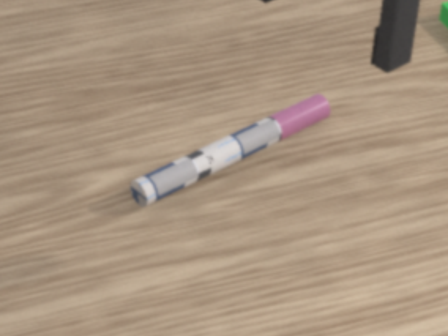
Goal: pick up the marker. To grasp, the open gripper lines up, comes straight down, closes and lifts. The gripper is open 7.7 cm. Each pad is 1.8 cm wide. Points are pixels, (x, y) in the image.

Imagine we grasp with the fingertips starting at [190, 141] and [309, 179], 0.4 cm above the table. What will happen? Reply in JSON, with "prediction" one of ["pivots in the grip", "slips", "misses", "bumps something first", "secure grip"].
{"prediction": "secure grip"}
